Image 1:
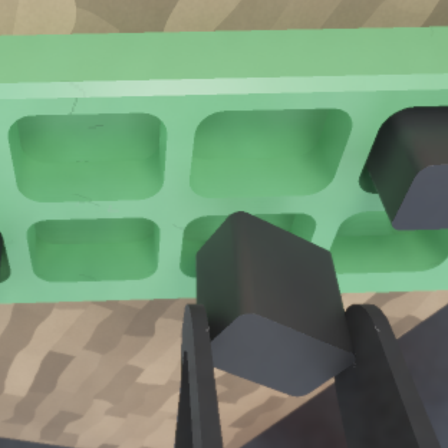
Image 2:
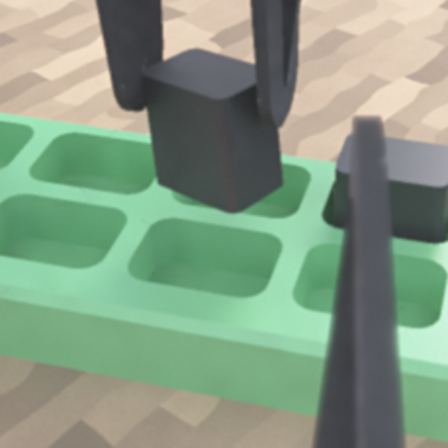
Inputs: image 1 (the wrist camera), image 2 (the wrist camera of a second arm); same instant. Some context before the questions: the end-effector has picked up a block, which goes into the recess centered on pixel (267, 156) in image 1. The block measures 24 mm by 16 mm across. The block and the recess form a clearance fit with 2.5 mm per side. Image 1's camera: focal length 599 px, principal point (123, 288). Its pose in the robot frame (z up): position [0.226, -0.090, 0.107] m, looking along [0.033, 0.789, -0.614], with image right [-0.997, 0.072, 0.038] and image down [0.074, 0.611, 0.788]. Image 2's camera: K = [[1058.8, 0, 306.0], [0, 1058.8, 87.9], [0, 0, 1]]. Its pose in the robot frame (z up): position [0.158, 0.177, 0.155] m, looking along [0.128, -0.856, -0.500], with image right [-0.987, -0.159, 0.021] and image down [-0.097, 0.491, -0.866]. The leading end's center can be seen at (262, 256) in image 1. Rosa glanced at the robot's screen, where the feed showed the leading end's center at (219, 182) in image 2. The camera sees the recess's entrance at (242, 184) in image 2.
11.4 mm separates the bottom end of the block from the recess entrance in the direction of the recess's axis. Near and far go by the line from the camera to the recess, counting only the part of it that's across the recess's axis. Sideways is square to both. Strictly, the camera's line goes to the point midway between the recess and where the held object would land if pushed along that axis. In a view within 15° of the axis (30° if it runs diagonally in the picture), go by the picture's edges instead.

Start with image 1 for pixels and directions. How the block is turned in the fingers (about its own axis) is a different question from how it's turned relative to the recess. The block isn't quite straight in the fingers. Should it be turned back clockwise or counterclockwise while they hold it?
It should be turned back counterclockwise, 27 degrees.

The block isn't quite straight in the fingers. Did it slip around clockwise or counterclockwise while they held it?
It slipped around clockwise, 27 degrees.

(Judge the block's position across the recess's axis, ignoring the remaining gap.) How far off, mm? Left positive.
6 mm

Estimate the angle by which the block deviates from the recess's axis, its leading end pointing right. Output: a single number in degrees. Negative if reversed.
4

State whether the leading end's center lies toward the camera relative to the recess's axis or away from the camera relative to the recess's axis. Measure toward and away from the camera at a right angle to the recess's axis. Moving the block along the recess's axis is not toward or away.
Away

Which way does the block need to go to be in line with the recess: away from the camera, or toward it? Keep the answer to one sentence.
It needs to go toward the camera.

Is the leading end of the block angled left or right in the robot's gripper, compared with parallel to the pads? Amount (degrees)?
4 degrees right

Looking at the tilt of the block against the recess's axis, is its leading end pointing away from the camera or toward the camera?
Away

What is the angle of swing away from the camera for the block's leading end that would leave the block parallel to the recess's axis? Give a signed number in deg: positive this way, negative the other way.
-6

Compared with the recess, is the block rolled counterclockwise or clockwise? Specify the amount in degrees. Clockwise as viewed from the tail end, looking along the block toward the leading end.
27 degrees clockwise

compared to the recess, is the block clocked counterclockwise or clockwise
clockwise

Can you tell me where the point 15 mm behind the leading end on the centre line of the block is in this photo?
(269, 314)

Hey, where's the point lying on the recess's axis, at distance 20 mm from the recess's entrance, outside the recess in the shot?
(289, 232)

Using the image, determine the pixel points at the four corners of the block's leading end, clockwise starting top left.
(236, 207), (337, 254), (285, 299), (190, 259)

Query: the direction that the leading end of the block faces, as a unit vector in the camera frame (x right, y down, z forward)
[0.07, -0.74, 0.67]

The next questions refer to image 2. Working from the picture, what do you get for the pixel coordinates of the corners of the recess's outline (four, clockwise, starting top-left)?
(195, 149), (315, 168), (293, 222), (164, 201)

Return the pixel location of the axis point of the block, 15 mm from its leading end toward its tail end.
(212, 117)

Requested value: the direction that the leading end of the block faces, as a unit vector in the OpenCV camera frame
[0.07, 0.91, 0.42]

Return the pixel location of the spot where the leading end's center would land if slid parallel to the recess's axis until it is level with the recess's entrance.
(220, 226)

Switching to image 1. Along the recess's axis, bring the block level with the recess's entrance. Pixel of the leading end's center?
(253, 216)

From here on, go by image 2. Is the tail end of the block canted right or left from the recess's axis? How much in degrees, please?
5 degrees left

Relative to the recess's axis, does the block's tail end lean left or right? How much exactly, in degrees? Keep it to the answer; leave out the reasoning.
5 degrees left

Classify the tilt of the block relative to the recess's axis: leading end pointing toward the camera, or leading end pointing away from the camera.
Toward

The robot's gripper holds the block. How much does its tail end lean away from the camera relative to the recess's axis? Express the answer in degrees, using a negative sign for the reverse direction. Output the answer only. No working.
6
